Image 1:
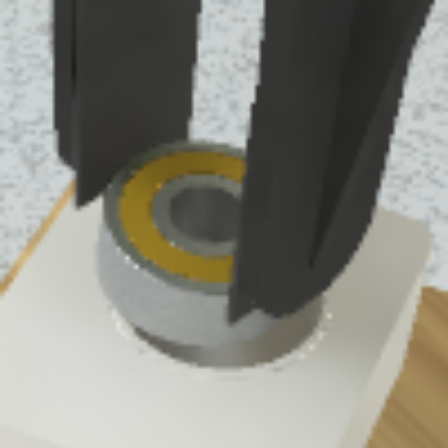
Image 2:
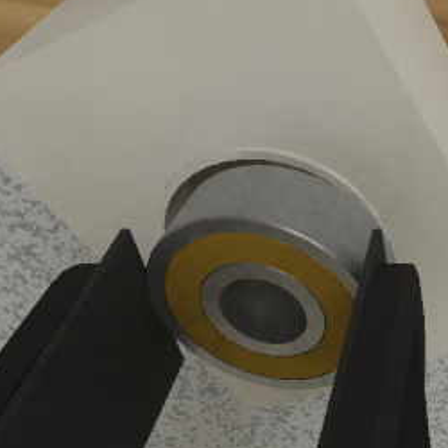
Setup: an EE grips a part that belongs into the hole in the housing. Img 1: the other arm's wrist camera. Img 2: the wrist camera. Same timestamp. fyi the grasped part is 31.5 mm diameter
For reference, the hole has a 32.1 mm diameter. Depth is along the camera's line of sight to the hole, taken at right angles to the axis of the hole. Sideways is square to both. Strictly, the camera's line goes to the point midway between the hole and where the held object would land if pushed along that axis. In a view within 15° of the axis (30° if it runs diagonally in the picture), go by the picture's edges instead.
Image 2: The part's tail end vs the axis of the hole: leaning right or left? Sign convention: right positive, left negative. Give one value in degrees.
-4
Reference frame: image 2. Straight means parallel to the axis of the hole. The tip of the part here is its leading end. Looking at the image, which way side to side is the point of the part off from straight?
Right
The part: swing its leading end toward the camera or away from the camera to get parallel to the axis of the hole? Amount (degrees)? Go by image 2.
3 deg away
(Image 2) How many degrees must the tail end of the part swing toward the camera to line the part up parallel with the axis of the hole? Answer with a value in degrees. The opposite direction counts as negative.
3
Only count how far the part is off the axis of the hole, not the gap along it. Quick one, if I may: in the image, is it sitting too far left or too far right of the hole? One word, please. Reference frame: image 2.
right
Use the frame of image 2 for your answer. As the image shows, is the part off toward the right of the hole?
Yes
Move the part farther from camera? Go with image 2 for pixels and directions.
Yes
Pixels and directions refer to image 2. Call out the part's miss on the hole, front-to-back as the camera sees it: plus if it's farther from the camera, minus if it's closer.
-3 mm
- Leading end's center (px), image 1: (196, 267)
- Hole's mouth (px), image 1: (220, 292)
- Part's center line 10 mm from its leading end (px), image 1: (206, 222)
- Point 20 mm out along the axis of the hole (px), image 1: (231, 196)
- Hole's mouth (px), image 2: (275, 251)
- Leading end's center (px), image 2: (290, 258)
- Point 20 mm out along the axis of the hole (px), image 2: (239, 343)
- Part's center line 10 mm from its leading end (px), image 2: (267, 303)
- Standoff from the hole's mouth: 0.4 cm
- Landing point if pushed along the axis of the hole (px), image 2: (296, 241)
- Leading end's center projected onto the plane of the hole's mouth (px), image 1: (194, 285)
